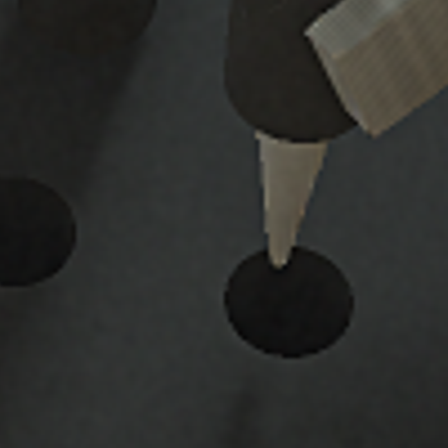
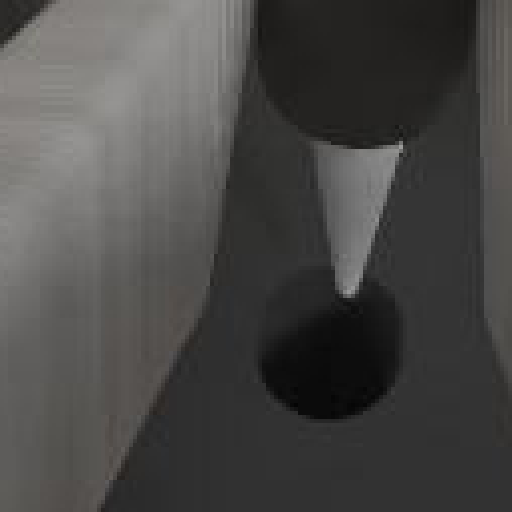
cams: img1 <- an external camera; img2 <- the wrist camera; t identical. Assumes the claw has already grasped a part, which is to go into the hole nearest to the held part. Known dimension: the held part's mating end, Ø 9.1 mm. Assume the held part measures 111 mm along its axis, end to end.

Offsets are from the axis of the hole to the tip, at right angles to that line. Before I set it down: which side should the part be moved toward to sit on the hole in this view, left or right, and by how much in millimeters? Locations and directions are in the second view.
Left, 1.2 millimeters

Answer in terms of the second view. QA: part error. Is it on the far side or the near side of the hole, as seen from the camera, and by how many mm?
Far side, 1.0 mm

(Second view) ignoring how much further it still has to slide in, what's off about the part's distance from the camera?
it's too far

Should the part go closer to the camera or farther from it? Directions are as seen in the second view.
Closer
